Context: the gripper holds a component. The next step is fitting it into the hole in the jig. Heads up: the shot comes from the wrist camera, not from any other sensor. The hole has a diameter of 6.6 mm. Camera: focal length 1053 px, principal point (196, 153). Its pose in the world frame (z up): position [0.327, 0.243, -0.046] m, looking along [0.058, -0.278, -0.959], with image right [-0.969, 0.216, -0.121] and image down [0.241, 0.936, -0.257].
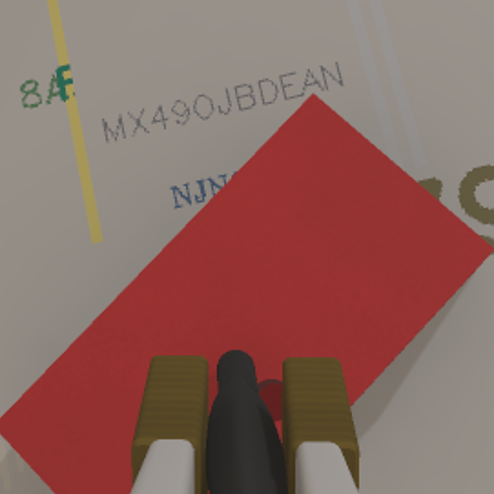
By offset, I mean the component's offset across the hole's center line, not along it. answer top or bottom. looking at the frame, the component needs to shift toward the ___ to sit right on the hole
bottom
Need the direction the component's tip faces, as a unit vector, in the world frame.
[0.03, -0.34, -0.94]
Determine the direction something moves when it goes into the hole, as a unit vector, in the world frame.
[0.00, 0.00, -1.00]
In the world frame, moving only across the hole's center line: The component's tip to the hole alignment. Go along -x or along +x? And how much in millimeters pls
-x, 4.3 mm
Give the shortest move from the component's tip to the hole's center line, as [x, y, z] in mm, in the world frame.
[-4.3, 6.0, 0.0]
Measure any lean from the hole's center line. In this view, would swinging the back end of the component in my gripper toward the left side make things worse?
No
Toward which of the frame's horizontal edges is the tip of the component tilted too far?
Toward the top edge
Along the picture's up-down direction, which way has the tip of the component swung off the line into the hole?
Upward
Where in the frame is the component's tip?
(235, 367)
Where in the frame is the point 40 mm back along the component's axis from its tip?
(245, 460)
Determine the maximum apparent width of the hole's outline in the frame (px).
43 px
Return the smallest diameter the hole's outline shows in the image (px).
42 px
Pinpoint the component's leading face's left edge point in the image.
(216, 368)
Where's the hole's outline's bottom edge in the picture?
(272, 421)
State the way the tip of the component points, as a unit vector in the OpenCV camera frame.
[0.01, -0.07, 1.00]
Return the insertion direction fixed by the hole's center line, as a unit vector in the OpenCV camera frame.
[0.12, 0.26, 0.96]
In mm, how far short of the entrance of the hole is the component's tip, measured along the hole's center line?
Hard to tell when looking along the axis: about 0 to 11 mm. A side view would settle it.
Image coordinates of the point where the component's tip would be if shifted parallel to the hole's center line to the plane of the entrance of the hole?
(236, 368)
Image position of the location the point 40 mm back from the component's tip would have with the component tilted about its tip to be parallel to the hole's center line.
(207, 347)
